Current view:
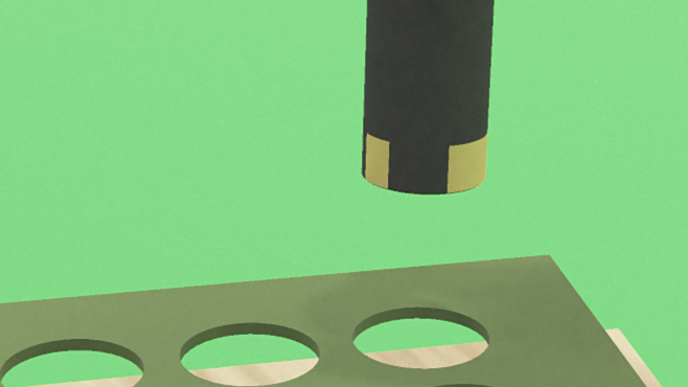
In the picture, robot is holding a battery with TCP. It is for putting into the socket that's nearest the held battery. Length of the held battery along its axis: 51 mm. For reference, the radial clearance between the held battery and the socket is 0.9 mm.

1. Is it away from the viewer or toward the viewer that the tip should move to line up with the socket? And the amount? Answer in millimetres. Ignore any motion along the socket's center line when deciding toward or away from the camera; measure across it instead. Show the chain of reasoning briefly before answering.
Tip at [423, 177], socket at [421, 337]
Gap along the axis ≈ 18.6 mm
Pushed straight in, it lands at [420, 322]
Its miss has a component of 14.2 px away from the viewer
Scale that way ≈ 3.76 px/mm
Offset = 14.2 / 3.76 = 3.8 mm
Final answer: 3.8 mm toward

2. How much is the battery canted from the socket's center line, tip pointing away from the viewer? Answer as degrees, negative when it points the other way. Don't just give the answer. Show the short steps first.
Tip at [423, 177]
10 mm back along its center line: [426, 93]
If it were straight, that would be at [425, 95]
The difference has a component of 2.7 px away from the viewer
At about 3.08 px/mm, that's 2.7 / 3.08 = 0.9 mm
Its top leans asin(0.9 / 10) = 5° that way, so its tip points toward the viewer
Final answer: -5

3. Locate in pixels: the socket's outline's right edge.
[489, 338]

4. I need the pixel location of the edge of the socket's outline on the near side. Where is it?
[420, 368]

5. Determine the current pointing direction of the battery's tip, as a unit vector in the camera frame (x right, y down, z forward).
[-0.04, 0.94, 0.34]

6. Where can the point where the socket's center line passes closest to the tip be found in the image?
[424, 190]
